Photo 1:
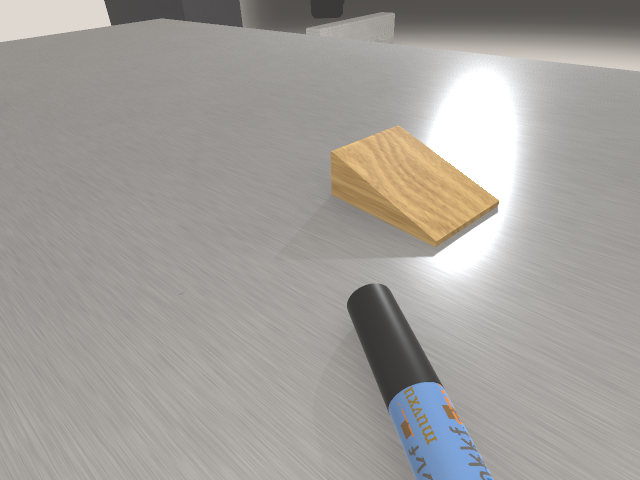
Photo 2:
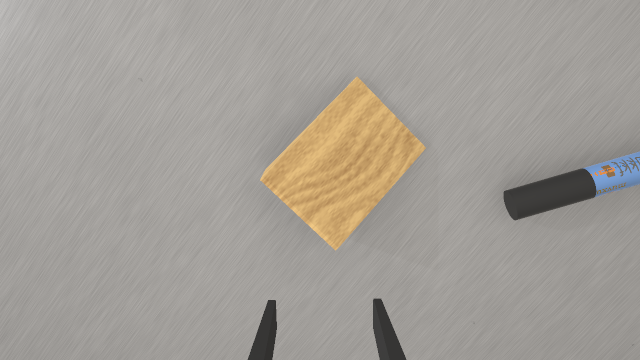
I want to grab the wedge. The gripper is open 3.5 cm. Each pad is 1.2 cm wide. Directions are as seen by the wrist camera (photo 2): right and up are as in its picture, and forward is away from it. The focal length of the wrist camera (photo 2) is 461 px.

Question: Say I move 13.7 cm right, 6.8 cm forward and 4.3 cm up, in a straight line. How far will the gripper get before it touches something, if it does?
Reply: About 14.7 cm
